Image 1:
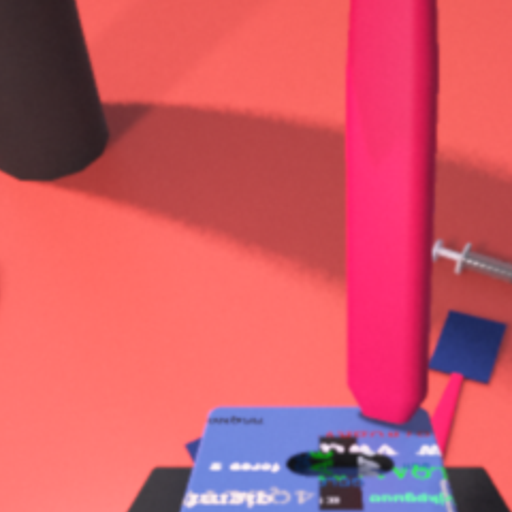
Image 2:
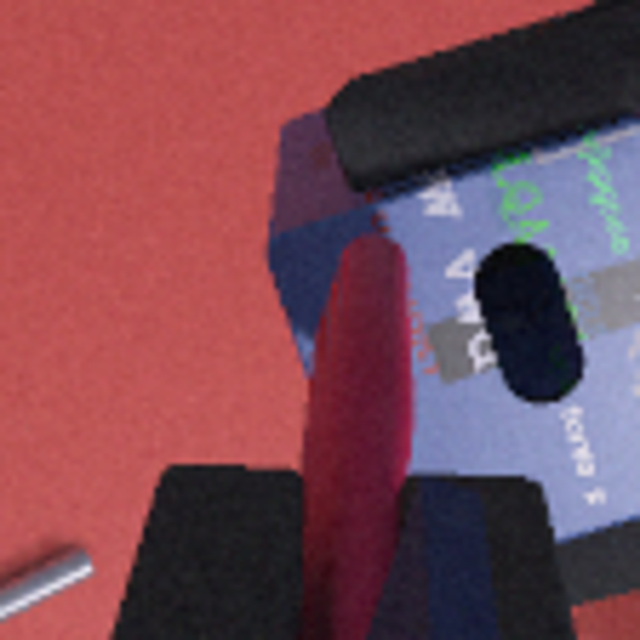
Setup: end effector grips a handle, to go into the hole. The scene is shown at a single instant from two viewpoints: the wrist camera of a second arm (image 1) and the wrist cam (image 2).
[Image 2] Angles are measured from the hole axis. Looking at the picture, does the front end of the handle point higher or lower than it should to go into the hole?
higher
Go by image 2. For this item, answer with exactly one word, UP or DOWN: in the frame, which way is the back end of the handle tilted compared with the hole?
DOWN
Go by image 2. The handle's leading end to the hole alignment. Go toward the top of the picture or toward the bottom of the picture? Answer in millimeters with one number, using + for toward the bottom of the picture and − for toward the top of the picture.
3
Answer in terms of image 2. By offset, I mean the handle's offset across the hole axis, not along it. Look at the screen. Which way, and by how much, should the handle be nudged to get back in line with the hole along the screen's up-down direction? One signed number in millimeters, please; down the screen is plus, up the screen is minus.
+3 mm
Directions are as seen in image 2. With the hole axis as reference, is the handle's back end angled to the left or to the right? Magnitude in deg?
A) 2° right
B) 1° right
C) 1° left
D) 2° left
D
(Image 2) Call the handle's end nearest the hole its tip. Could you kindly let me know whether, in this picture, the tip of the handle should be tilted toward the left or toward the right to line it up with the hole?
The tip should be tilted toward the left.
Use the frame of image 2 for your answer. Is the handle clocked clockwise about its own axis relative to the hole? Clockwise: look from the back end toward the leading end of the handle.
yes
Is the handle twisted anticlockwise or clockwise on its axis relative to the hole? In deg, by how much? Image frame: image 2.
clockwise, 36°
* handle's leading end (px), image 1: [386, 415]
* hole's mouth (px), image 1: [340, 463]
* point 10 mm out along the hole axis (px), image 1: [340, 392]
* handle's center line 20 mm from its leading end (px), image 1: [388, 276]
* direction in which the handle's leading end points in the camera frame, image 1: [0.02, 0.92, 0.39]
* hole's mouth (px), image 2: [529, 323]
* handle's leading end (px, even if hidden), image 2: [360, 295]
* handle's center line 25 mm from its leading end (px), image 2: [357, 378]
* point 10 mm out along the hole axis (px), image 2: [540, 352]
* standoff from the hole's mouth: 1 mm
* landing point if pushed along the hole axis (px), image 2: [360, 292]
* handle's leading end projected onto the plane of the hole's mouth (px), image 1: [386, 423]
